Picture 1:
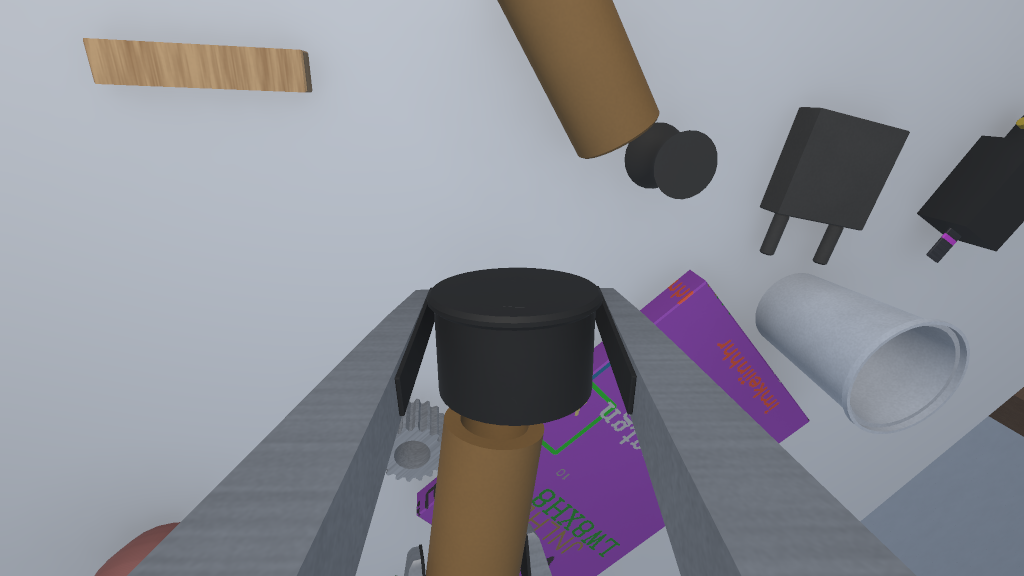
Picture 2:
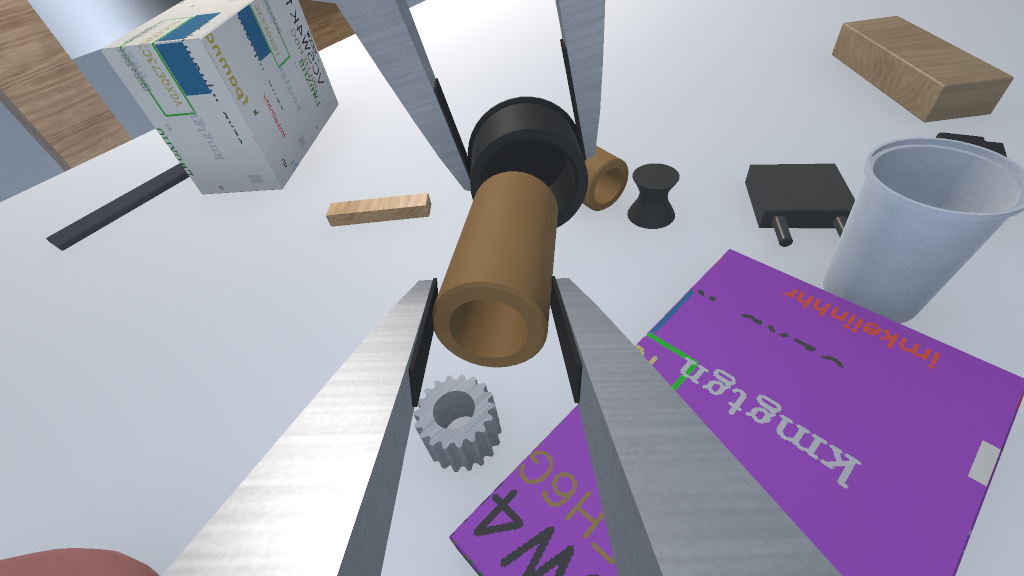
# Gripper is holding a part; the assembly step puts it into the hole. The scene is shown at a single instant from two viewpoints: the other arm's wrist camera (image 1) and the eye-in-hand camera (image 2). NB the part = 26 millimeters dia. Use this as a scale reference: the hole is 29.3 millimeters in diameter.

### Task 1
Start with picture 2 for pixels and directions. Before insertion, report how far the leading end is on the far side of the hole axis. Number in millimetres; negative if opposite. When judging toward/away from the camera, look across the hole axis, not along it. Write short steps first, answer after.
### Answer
Picture 2: leading end at (515, 211), hole at (529, 186)
Picture 1: leading end at (494, 421), hole at (515, 383)
Let g be the gap along the axis, d the offset away from picture 2's camera, and s the offset to the right in picture 2
s ≈ -5.3 mm
In picture 2 it looks 6.6 mm out along the axis: 0.47 g + 0.88 d + 0.03 s = 6.6
In picture 1 it looks 9.6 mm out along the axis: 0.88 g - 0.47 d - 0.07 s = 9.6
Solving: g = 11.4 mm, d = 1.6 mm
Answer: 1.6

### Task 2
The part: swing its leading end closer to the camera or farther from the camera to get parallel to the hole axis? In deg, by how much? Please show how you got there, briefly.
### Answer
Leading end at (515, 211)
50 mm back along its center line: (490, 323)
If it were straight, that would be at (525, 326)
The difference has a component of 5.3 px closer to the camera
At about 3.2 px/mm, that's 5.3 / 3.2 = 1.7 mm
Its back end leans asin(1.7 / 50) = 2° that way, so its leading end points farther from the camera
Answer: 2° closer

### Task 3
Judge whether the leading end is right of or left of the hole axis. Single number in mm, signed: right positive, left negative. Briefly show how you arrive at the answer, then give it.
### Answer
Leading end at (515, 211), hole at (529, 186)
Gap along the axis ≈ 11.3 mm
Pushed straight in, it lands at (513, 192)
Its miss has a component of 16.3 px left
Scale that way ≈ 3.11 px/mm
Offset = 16.3 / 3.11 = 5.2 mm
Answer: -5.2

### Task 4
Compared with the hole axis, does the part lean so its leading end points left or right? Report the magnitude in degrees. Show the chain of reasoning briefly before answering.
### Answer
Leading end at (515, 211)
50 mm back along its center line: (490, 323)
If it were straight, that would be at (525, 326)
The difference has a component of 34.4 px left
At about 4.45 px/mm, that's 34.4 / 4.45 = 7.7 mm
Its back end leans asin(7.7 / 50) = 9° that way, so its leading end points right
Answer: 9° right
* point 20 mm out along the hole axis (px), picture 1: (515, 451)
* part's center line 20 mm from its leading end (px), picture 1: (484, 488)
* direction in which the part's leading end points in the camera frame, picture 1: [0.14, -0.96, -0.23]
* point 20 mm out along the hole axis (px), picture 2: (534, 219)
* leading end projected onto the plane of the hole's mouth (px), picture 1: (493, 381)

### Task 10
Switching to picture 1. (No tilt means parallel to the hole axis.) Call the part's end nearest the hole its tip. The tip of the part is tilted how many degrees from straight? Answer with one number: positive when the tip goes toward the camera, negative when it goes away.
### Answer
-3°

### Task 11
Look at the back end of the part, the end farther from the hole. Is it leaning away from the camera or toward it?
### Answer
Toward it
